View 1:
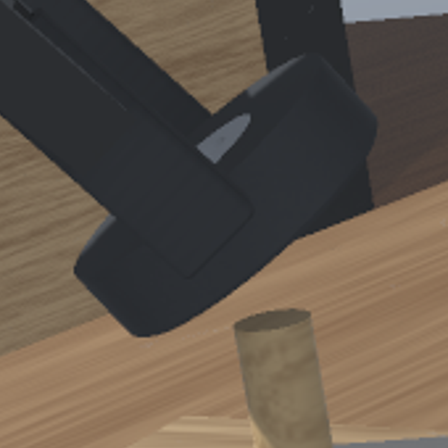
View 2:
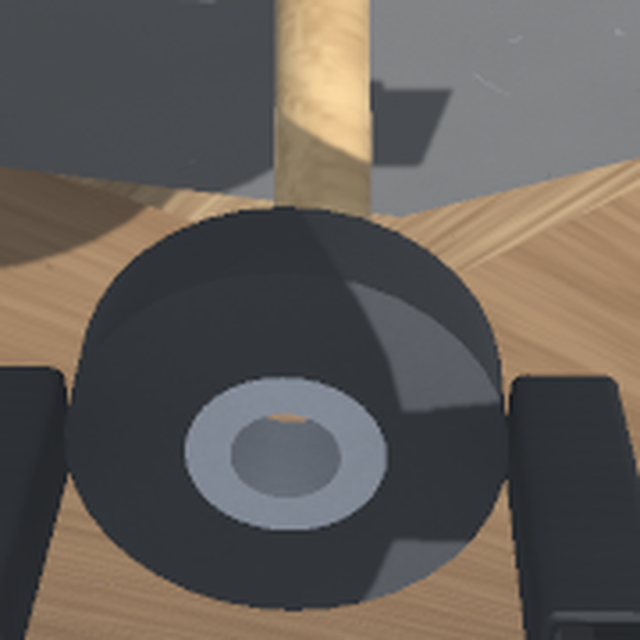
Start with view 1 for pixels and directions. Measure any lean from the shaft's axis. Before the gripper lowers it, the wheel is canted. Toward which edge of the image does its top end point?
Left
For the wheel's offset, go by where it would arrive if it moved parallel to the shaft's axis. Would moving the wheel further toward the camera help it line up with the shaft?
No
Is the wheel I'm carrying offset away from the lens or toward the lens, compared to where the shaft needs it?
It's offset toward the lens.
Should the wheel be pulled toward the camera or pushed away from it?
pushed
